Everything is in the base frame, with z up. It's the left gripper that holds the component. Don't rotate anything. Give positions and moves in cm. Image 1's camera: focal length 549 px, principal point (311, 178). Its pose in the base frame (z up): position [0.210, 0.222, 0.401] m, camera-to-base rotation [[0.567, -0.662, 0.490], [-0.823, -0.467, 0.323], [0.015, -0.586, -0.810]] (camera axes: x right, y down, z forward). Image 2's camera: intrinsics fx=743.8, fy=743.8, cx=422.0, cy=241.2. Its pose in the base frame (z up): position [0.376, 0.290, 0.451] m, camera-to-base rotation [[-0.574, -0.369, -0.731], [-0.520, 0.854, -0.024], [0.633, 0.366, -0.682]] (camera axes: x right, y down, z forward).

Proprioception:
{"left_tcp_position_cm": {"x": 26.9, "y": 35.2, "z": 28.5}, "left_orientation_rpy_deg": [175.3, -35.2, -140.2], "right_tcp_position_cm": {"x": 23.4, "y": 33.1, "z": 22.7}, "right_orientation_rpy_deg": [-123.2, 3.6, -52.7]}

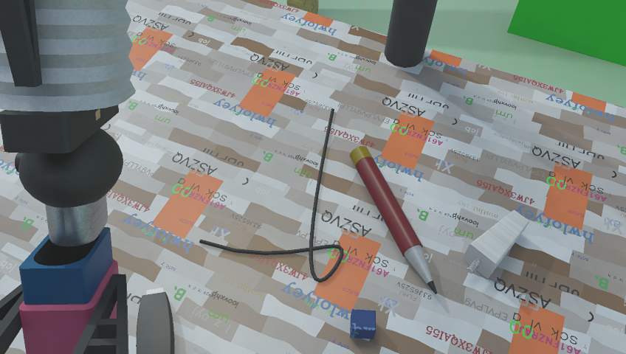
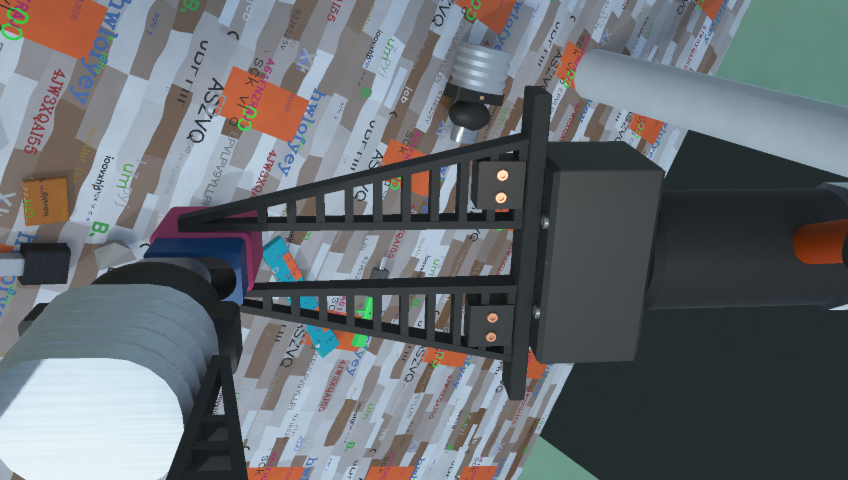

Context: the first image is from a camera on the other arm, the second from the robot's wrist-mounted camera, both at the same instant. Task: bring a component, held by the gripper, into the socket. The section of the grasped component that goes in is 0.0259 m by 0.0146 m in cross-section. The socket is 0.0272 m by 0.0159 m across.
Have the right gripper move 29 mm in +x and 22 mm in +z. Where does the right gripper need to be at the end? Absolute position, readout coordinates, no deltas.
{"x": 26.3, "y": 33.1, "z": 24.9}
